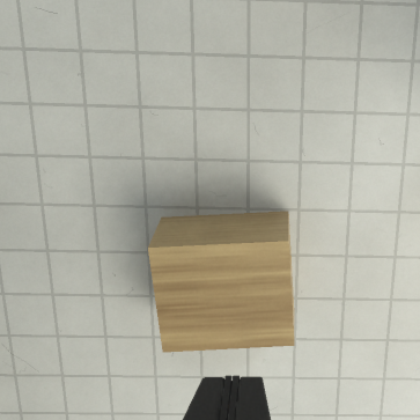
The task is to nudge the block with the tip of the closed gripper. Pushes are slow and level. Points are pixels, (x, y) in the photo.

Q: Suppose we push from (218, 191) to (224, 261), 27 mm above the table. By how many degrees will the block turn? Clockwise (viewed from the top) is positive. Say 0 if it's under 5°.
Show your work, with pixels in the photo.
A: In the photo, it goes mostly down.
The center of mass is at (226, 280). Projected to the push's height, it's at (225, 288).
The push's line passes through the center of mass.
Pushing down, through the center of mass, slides it with almost no turn.
Answer: 0
